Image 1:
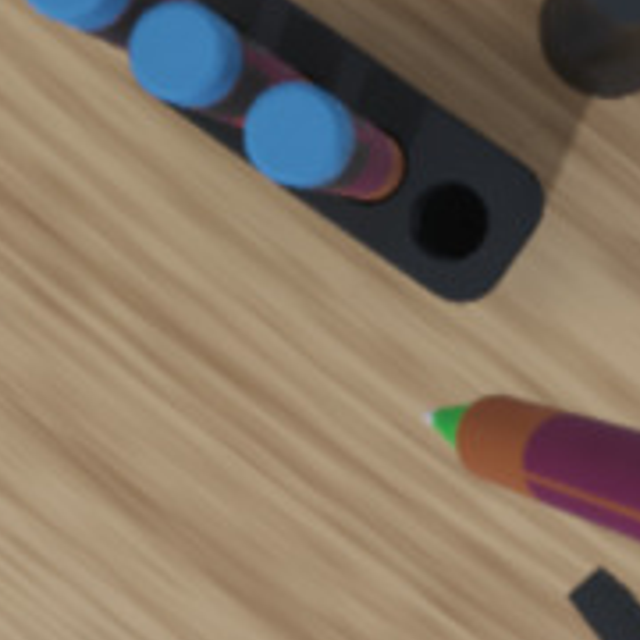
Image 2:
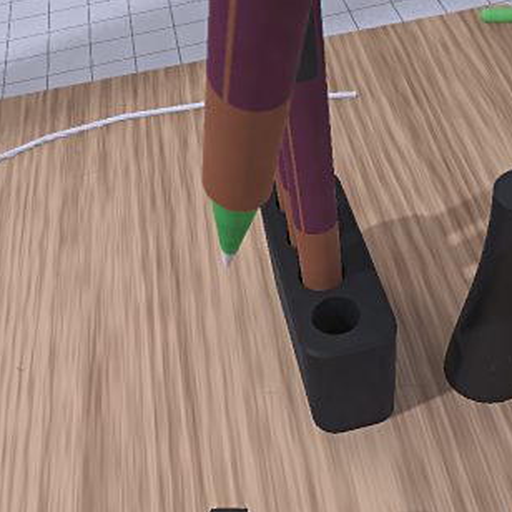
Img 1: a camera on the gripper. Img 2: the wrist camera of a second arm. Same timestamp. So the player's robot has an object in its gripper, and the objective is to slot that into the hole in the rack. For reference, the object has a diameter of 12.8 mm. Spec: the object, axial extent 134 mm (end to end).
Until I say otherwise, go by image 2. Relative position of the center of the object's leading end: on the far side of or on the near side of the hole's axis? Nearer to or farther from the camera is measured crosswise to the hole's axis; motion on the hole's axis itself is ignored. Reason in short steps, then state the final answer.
Leading end at [227, 264], hole at [336, 315]
Gap along the axis ≈ 44.0 mm
Pushed straight in, it lands at [260, 378]
Its miss has a component of 48.0 px to the near side
Scale that way ≈ 2.64 px/mm
Offset = 48.0 / 2.64 = 18.2 mm
Answer: Near side
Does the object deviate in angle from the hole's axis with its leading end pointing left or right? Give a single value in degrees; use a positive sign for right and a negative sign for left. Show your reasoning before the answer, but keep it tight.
Leading end at [227, 264]
50 mm back along its center line: [248, 94]
If it were straight, that would be at [159, 28]
The difference has a component of 78.2 px right
At about 6.48 px/mm, that's 78.2 / 6.48 = 12.1 mm
Its back end leans asin(12.1 / 50) = 14° that way, so its leading end points left
Answer: -14
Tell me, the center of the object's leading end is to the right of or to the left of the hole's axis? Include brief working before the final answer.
Leading end at [227, 264], hole at [336, 315]
Gap along the axis ≈ 44.0 mm
Pushed straight in, it lands at [260, 378]
Its miss has a component of 85.9 px left
Scale that way ≈ 3.38 px/mm
Offset = 85.9 / 3.38 = 25.4 mm
Answer: Left
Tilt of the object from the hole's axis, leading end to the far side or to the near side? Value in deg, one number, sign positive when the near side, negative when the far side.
-19
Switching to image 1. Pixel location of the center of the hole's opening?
[448, 221]
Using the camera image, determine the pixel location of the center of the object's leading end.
[426, 414]
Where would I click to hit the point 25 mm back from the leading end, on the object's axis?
[484, 434]
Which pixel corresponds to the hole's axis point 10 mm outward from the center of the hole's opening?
[446, 221]
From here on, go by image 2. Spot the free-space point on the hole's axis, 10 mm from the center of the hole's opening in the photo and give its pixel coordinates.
[333, 292]
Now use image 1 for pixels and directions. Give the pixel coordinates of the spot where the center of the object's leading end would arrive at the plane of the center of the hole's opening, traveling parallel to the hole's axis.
[439, 387]
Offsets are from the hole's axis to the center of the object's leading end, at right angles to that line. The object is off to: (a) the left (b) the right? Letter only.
a
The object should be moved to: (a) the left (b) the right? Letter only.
b
